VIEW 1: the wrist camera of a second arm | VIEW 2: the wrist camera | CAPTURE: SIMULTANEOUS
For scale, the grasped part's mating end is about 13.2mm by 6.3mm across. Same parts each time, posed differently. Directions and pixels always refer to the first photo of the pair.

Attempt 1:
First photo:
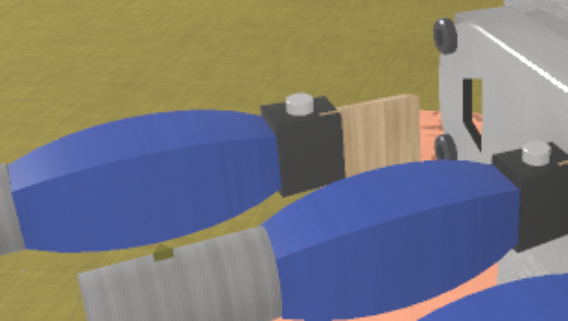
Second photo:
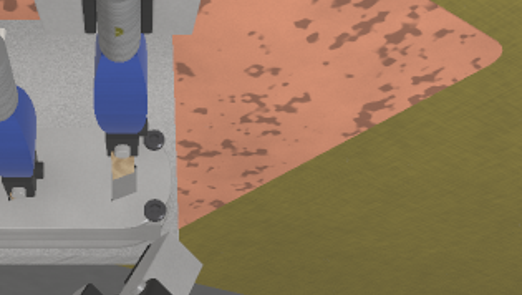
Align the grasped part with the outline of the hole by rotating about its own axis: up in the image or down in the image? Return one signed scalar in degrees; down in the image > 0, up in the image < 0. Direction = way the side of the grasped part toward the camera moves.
0.0

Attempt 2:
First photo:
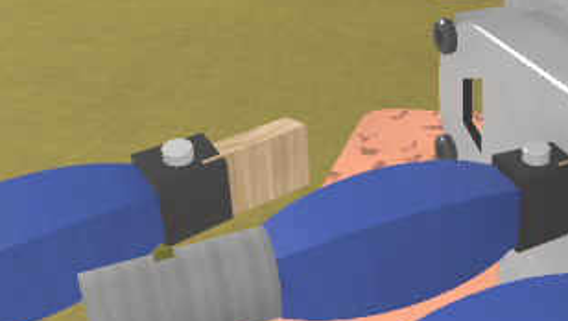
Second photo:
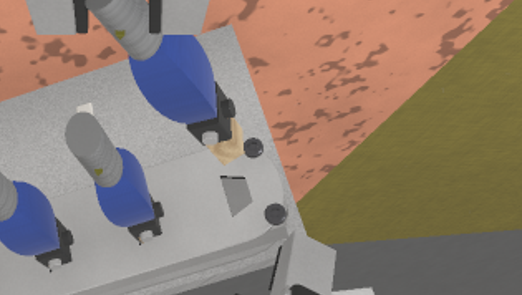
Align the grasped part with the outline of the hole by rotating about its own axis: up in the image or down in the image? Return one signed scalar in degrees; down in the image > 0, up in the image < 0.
-12.0

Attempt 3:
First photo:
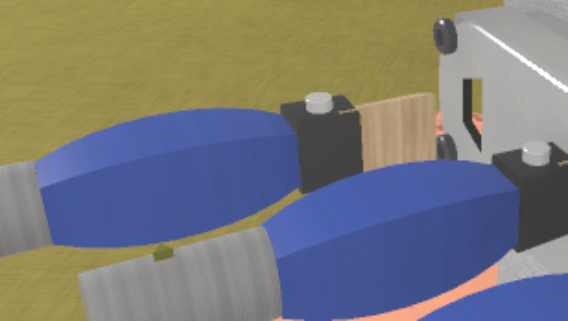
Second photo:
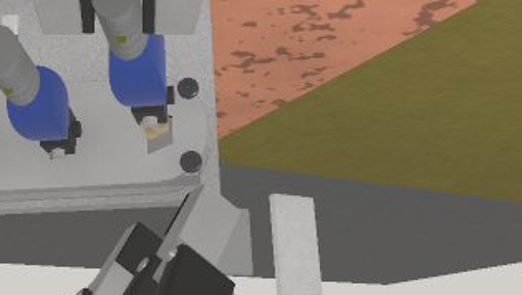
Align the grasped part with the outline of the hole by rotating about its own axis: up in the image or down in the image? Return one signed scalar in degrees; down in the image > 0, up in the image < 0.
0.0

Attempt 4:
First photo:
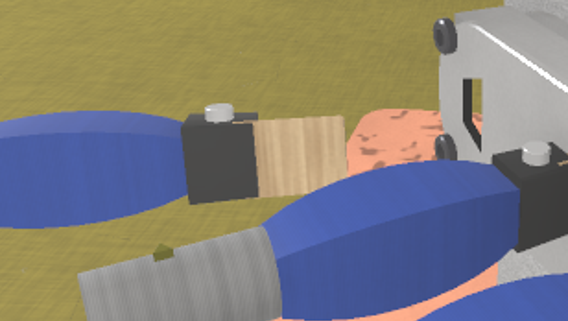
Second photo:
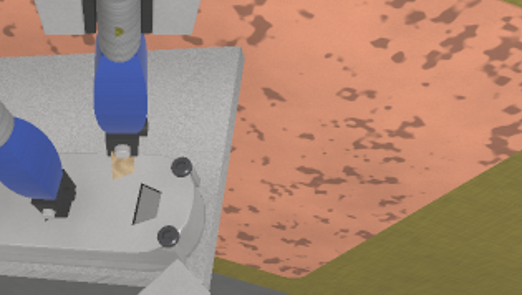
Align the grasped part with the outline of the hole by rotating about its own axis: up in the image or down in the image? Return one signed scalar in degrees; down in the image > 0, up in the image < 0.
11.4

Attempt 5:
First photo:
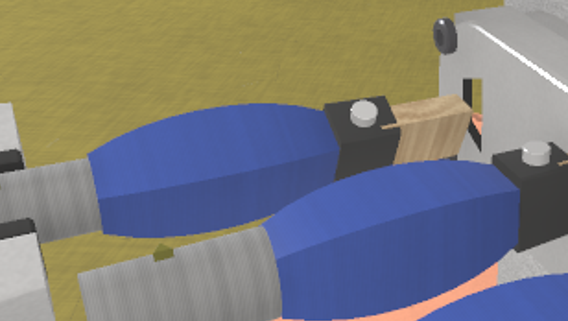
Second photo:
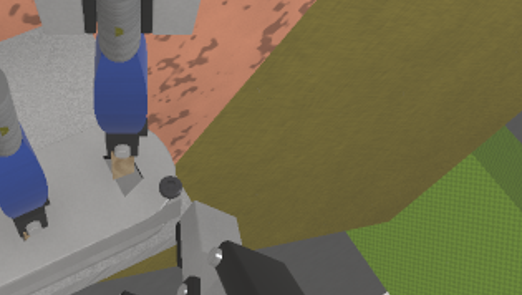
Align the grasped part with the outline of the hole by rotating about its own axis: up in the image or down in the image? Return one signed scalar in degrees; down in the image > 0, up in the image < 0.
-26.3
